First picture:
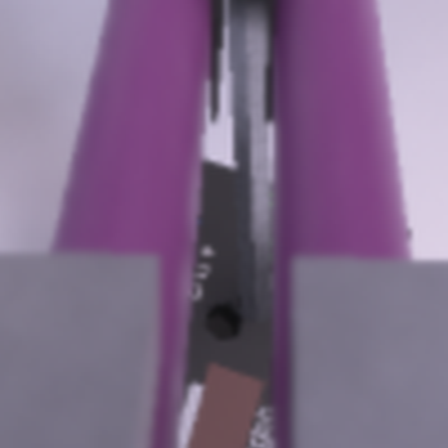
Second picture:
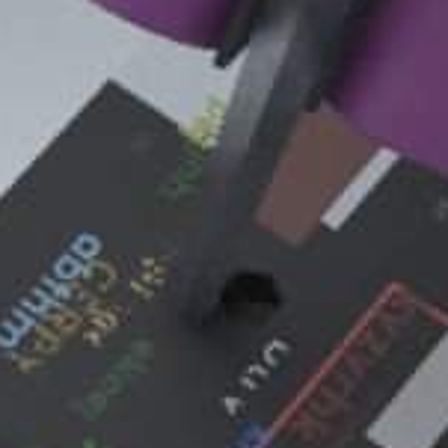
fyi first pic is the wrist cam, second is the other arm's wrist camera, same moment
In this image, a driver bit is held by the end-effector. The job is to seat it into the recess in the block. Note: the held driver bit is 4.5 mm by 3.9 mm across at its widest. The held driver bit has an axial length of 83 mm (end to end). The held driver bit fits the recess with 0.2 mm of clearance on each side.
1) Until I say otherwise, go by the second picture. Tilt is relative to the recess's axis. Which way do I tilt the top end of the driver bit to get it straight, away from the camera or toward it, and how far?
Away from the camera, 16 degrees
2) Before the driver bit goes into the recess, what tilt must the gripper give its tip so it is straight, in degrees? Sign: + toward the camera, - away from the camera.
+16°
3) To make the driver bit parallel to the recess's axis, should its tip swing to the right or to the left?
right
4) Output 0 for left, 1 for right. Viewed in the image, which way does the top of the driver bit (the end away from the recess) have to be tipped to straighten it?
0
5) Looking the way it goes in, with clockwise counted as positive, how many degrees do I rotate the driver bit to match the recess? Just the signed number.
+14
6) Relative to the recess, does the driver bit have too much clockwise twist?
No.
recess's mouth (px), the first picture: (224, 321)
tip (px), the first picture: (257, 308)
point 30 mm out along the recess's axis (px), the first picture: (281, 239)
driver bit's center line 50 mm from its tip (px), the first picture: (249, 78)
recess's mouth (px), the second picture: (249, 297)
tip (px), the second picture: (191, 293)
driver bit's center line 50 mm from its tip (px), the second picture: (260, 121)
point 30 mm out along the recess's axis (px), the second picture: (224, 99)
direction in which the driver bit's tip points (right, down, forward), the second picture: [-0.18, 0.15, 0.97]
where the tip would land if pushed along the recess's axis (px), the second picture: (192, 297)
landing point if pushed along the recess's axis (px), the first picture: (255, 310)
